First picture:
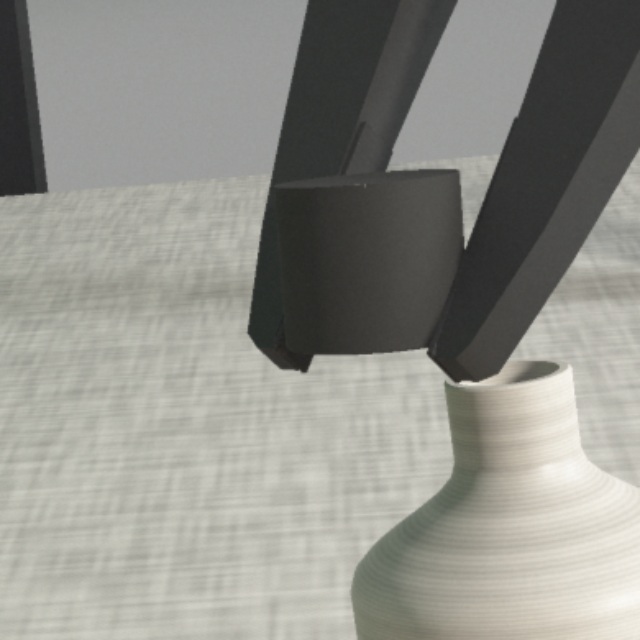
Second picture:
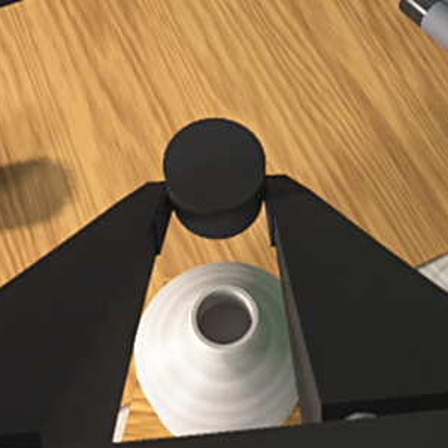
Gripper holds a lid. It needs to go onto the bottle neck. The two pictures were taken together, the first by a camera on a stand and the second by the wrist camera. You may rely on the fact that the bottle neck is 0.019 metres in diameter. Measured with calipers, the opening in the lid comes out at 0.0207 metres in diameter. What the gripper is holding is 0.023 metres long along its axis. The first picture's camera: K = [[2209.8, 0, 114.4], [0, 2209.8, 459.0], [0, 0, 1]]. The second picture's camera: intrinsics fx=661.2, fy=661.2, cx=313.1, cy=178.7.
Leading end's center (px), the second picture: (217, 196)
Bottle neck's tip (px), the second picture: (224, 316)
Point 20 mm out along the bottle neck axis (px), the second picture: (223, 293)
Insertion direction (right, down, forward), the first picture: [0.16, 0.96, 0.22]
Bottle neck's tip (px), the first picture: (507, 373)
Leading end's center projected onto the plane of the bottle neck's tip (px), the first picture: (389, 426)
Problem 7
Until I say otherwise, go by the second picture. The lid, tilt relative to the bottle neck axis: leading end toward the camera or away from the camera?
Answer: Away
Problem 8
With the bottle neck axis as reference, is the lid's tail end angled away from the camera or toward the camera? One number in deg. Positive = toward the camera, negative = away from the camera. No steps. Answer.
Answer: +5
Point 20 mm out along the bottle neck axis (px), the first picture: (490, 242)
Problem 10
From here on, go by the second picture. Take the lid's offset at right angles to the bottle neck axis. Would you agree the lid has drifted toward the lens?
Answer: No
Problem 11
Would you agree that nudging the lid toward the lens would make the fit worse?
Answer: No
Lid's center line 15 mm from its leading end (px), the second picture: (215, 175)
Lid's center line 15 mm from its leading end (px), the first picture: (370, 233)
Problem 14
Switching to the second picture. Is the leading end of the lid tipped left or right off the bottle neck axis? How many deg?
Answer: Right, 1 degree
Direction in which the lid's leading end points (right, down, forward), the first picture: [0.09, 0.98, 0.17]
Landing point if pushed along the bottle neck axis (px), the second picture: (218, 215)
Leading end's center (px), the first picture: (377, 341)
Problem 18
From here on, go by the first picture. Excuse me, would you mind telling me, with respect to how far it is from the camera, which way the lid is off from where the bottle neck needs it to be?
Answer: Too near the camera
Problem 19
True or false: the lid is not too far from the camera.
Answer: True
